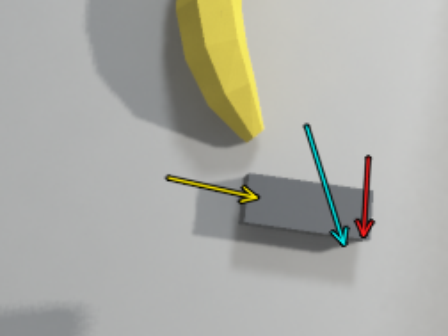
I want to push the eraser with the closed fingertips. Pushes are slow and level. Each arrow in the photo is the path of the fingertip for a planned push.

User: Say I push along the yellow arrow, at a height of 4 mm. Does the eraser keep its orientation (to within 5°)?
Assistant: Yes

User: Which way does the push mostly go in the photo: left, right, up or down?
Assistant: right

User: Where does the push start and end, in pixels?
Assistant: From (168, 177) to (256, 197)
